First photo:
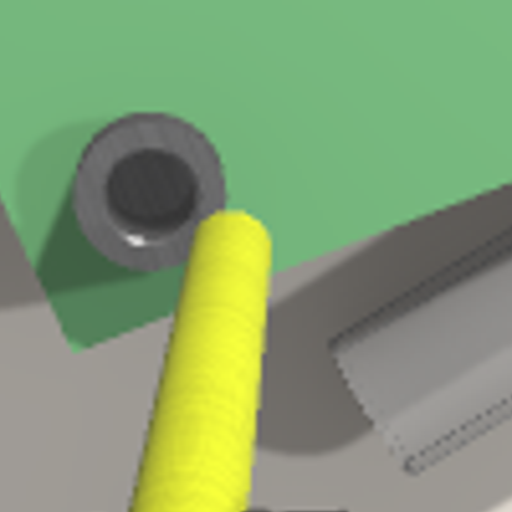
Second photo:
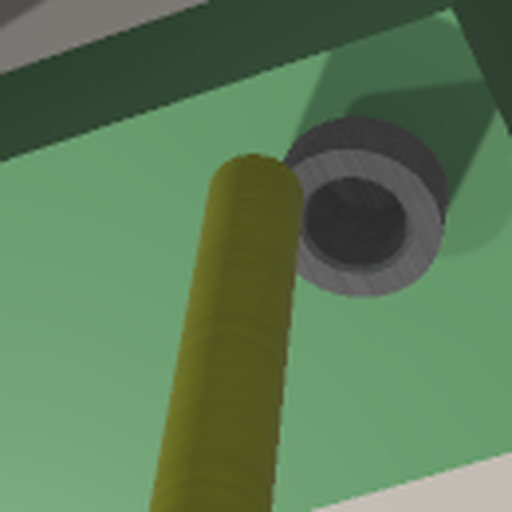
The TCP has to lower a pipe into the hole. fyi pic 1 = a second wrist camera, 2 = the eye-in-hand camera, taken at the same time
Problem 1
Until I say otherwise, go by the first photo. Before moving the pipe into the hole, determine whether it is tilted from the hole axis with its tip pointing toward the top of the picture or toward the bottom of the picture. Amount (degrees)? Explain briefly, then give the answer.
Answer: Tip at (231, 249)
50 mm back along its center line: (193, 479)
If it were straight, that would be at (270, 441)
The difference has a component of 40.7 px toward the bottom of the picture
At about 13.97 px/mm, that's 40.7 / 13.97 = 2.9 mm
Its back end leans asin(2.9 / 50) = 3° that way, so its tip points toward the top of the picture
Answer: up, 3°
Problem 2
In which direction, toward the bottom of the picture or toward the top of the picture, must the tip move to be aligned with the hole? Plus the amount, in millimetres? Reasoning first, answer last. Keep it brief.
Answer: Tip at (231, 249), hole at (150, 197)
Gap along the axis ≈ 3.2 mm
Pushed straight in, it lands at (229, 241)
Its miss has a component of 43.1 px toward the bottom of the picture
Scale that way ≈ 10.17 px/mm
Offset = 43.1 / 10.17 = 4.2 mm
Answer: up, 4.2 mm
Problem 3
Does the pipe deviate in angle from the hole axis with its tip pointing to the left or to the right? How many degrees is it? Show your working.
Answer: Tip at (231, 249)
50 mm back along its center line: (193, 479)
If it were straight, that would be at (270, 441)
The difference has a component of 75.0 px to the left
At about 15.01 px/mm, that's 75.0 / 15.01 = 5.0 mm
Its back end leans asin(5.0 / 50) = 6° that way, so its tip points to the right
Answer: right, 6°
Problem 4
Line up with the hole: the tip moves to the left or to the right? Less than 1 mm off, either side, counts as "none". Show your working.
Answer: Tip at (231, 249), hole at (150, 197)
Gap along the axis ≈ 3.2 mm
Pushed straight in, it lands at (229, 241)
Its miss has a component of 79.7 px to the right
Scale that way ≈ 10.54 px/mm
Offset = 79.7 / 10.54 = 7.6 mm
Answer: left
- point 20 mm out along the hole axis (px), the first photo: (152, 250)
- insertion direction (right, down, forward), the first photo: [0.02, -0.45, 0.89]
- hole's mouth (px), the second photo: (355, 225)
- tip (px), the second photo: (255, 196)
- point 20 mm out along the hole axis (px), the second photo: (322, 362)
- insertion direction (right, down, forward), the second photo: [0.00, -0.59, 0.81]
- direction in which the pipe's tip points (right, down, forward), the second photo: [-0.10, -0.54, 0.84]
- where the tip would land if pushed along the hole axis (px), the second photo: (262, 176)
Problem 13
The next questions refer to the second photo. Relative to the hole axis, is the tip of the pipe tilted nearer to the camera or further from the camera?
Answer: further
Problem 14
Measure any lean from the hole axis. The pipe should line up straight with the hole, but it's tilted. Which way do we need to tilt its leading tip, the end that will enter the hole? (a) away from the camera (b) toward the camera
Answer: b
